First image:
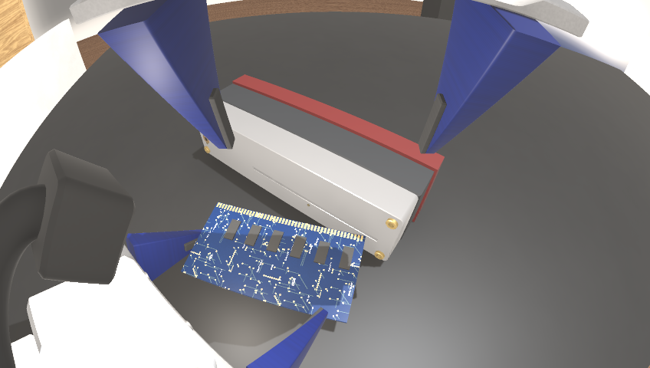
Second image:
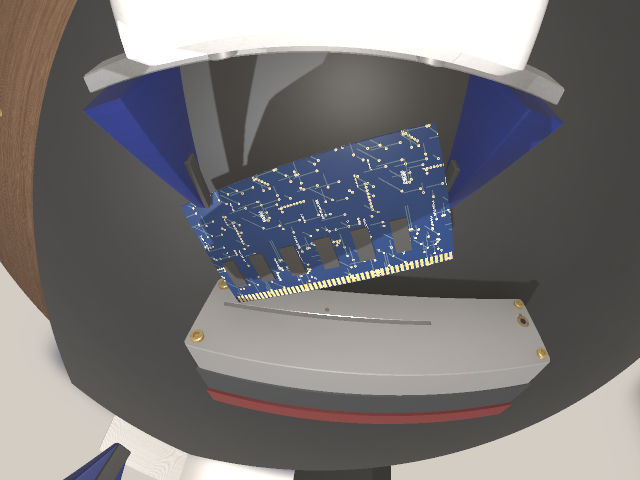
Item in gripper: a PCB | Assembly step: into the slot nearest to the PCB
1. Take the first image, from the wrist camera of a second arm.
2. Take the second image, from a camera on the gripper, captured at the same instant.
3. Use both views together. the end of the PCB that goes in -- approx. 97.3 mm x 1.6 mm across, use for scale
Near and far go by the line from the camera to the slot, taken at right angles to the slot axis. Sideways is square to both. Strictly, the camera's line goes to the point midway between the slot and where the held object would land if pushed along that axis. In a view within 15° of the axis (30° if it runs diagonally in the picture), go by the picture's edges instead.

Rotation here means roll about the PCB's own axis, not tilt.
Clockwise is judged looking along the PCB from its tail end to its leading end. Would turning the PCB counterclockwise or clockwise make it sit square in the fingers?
Counterclockwise
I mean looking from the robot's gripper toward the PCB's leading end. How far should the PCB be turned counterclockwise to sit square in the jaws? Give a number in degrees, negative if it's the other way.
+6
